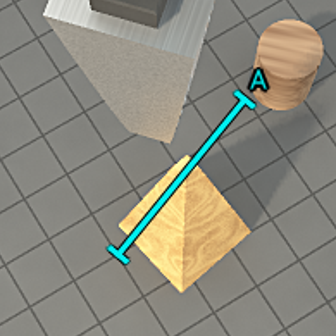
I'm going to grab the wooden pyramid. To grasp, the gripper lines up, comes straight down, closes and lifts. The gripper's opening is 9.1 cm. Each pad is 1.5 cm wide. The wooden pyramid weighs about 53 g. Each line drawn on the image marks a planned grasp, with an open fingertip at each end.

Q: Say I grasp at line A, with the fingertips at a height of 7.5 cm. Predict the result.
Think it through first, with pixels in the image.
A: Open fingertips: [118, 254] and [244, 99]
Way in: clear.
The fingers overlap it by 0.8 cm from their tips.
Width at the pads: 1.3 cm
Once gripped, the pads press on it about 15° from head-on.
Weight: about 53 g
Center of mass: [185, 213], 0.0 cm horizontally from the middle of where it's gripped
The pads can hold that.
Answer: It's held firmly, and lifts cleanly.
